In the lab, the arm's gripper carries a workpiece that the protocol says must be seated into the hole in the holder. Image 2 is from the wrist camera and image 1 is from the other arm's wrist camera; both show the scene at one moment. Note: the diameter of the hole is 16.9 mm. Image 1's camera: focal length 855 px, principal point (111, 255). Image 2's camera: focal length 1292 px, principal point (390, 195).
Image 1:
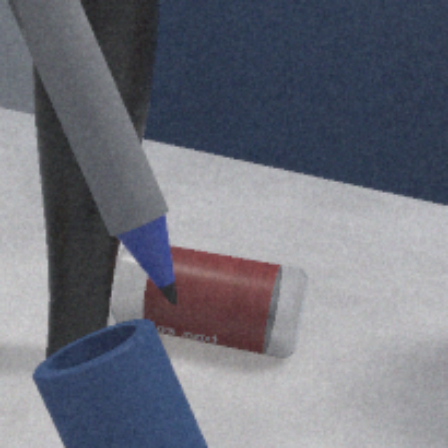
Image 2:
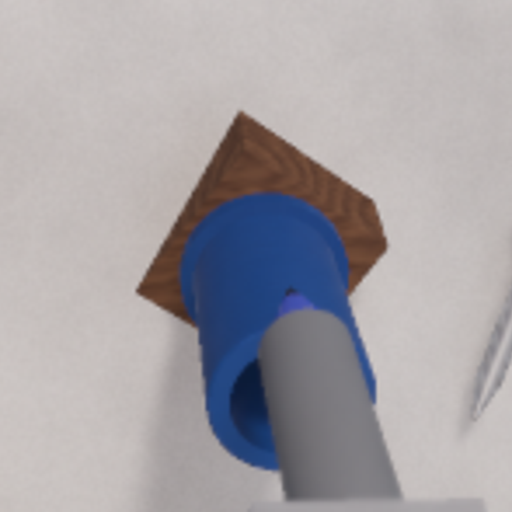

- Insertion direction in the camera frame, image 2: [-0.18, -0.38, 0.91]
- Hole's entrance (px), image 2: (292, 400)
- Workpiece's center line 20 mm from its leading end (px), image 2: (310, 369)
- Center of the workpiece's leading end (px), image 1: (174, 303)
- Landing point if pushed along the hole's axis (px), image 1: (175, 306)
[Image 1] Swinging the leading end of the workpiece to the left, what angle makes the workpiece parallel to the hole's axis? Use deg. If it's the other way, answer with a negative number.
0
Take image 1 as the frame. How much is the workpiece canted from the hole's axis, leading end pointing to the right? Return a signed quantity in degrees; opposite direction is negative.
0
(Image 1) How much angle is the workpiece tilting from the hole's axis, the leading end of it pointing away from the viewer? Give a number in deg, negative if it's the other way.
0
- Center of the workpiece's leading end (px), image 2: (290, 291)
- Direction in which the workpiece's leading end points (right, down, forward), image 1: [0.40, 0.91, 0.13]
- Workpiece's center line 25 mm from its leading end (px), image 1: (118, 173)
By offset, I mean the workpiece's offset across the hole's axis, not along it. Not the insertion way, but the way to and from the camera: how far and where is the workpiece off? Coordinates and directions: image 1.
3 mm too far from the camera
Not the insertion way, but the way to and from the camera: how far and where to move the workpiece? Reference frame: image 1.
3 mm closer to the camera
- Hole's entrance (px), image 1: (91, 347)
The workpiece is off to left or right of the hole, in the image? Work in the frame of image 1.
Right
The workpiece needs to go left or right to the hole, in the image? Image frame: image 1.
Left
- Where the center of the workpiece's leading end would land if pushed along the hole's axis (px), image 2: (290, 290)
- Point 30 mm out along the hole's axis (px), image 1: (20, 188)
